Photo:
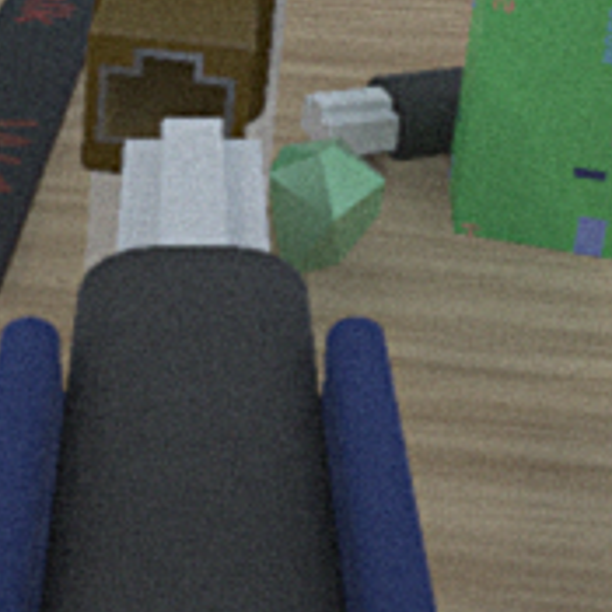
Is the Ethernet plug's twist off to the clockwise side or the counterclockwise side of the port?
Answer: counterclockwise
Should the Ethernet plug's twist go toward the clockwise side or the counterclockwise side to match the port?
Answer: clockwise
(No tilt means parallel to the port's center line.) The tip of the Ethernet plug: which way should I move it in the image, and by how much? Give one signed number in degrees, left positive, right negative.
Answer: -7°
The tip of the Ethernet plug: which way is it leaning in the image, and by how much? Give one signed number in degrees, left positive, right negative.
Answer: 7°
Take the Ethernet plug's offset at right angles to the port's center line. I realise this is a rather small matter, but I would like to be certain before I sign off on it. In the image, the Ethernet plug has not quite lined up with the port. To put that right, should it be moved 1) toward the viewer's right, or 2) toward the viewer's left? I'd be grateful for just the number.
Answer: 2
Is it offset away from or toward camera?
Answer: Toward
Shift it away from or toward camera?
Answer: Away
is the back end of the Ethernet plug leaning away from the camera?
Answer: yes
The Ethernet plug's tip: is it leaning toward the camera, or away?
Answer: toward
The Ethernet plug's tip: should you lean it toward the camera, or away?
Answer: away
